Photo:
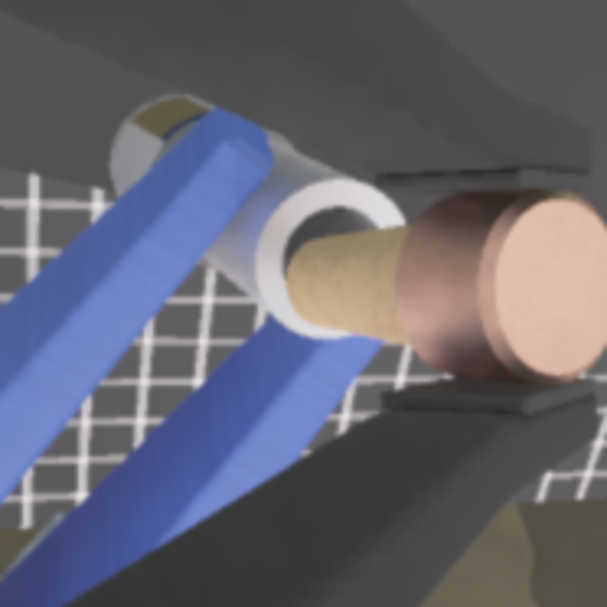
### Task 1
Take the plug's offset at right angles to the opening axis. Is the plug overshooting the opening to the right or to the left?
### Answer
left
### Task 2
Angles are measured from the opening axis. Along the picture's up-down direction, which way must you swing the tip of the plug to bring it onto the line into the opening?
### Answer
Upward
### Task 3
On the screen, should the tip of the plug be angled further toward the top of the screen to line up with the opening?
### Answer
Yes
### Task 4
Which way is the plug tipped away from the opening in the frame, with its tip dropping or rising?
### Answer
dropping
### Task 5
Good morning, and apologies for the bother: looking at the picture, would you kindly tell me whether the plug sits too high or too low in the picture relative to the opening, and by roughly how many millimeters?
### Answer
Too high, by 1.0 mm
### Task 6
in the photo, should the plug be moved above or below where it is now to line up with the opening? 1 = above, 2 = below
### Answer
2
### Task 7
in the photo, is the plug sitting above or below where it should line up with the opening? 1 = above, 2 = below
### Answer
1
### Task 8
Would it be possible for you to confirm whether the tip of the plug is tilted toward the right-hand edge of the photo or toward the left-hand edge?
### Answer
It is tilted toward the left-hand edge.
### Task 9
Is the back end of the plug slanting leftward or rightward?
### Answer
It slants rightward.
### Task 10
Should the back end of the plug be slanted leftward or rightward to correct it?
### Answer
It should be slanted leftward.
